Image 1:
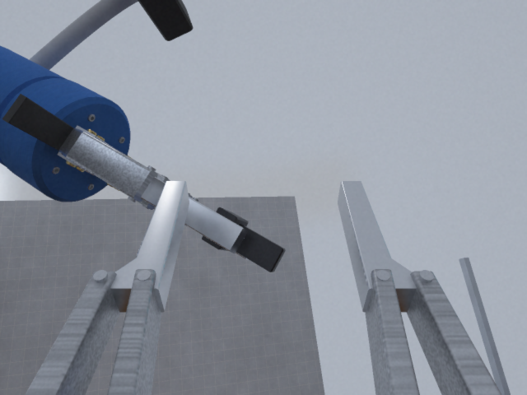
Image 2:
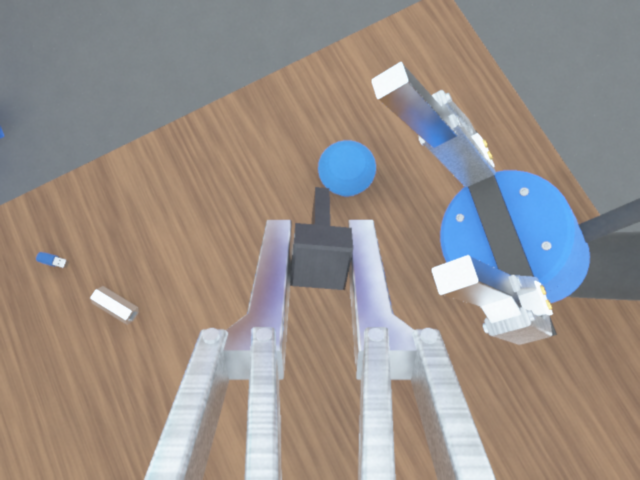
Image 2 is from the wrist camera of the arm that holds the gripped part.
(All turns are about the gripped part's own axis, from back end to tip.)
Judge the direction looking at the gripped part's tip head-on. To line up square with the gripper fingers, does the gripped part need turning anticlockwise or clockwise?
clockwise

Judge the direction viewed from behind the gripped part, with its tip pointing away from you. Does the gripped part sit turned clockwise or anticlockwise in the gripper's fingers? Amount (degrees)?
6.2° clockwise

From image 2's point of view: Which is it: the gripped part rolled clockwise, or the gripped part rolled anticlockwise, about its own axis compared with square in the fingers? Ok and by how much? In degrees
6.2° clockwise
